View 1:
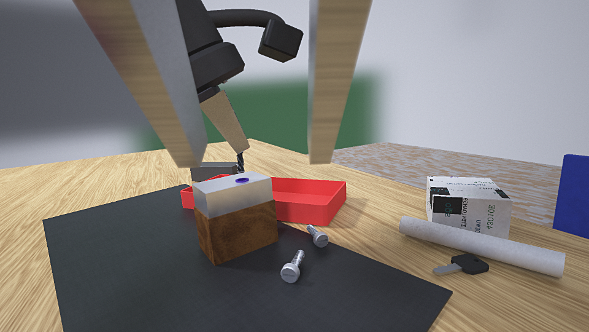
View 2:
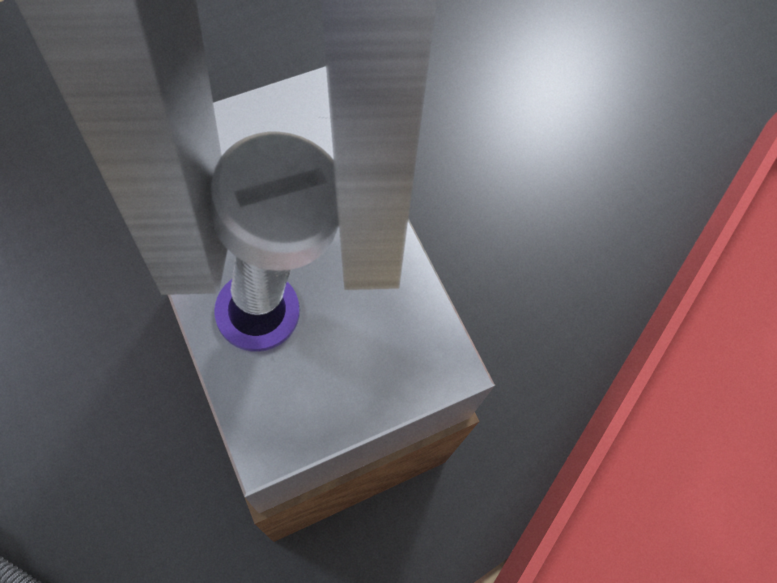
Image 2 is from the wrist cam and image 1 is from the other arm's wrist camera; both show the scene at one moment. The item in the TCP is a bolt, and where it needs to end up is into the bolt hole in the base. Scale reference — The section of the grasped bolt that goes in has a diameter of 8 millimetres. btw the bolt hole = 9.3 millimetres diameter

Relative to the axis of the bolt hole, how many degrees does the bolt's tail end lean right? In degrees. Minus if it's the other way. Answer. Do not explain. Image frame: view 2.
9

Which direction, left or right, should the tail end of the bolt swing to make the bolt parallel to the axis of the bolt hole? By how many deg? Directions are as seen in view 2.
9° left

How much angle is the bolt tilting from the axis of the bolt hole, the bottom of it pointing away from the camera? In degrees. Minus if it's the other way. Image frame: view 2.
4

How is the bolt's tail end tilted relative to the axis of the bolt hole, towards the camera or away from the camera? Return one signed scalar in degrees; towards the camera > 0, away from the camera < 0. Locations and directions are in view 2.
4

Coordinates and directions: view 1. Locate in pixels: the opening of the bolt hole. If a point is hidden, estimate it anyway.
(242, 179)

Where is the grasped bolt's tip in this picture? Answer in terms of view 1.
(241, 172)

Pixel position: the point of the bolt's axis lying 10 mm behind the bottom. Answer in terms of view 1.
(240, 162)

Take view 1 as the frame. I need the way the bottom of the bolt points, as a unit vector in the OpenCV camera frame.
[0.07, 1.00, 0.06]

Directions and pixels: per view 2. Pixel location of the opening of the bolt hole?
(257, 308)

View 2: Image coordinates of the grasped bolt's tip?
(256, 291)

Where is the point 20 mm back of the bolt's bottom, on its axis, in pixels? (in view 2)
(269, 237)

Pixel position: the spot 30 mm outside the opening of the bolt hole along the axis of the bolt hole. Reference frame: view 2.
(234, 223)

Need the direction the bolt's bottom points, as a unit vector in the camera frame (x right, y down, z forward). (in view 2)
[-0.24, 0.34, 0.91]

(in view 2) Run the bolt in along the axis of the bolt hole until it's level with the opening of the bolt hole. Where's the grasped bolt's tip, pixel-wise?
(261, 308)

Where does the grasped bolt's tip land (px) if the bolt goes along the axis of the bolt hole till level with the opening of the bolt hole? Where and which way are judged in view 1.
(242, 179)

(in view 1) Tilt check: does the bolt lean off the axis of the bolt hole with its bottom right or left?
left

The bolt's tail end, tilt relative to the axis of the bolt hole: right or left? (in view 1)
right
